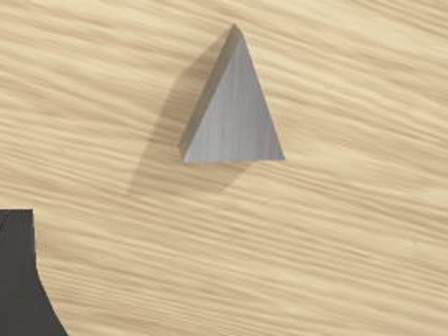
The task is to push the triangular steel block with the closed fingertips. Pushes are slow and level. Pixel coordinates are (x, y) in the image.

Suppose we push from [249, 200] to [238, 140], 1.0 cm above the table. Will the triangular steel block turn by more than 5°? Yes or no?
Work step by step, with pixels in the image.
In the image, it goes mostly up.
The center of mass is at [232, 113].
The push's line passes through the center of mass.
Pushing up, through the center of mass, slides it with almost no turn.
Answer: No
